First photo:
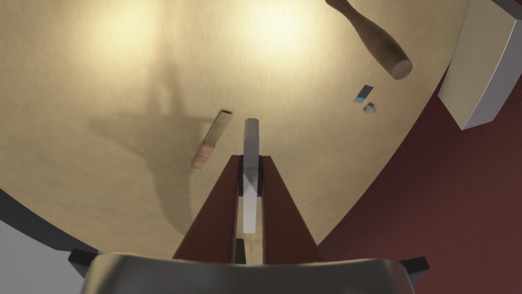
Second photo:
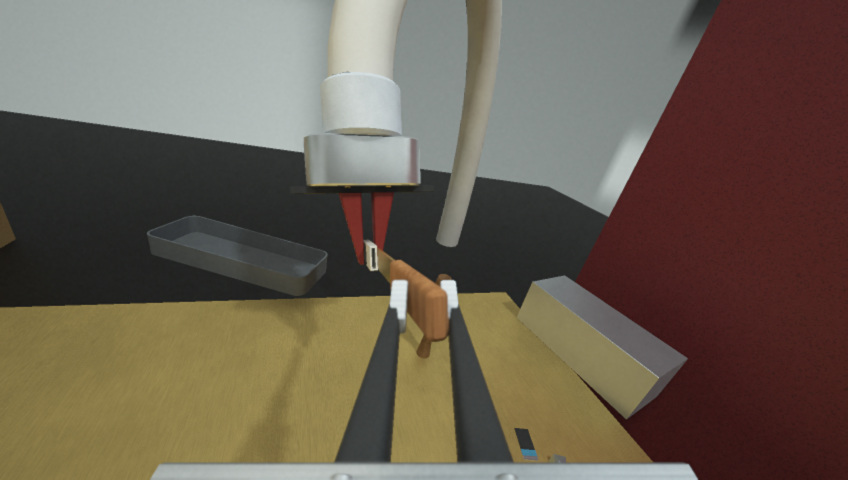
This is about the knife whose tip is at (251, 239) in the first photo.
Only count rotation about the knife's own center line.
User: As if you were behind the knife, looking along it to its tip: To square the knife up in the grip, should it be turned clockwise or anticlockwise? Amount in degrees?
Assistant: Clockwise, 2 degrees
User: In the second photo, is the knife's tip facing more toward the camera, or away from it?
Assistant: Away
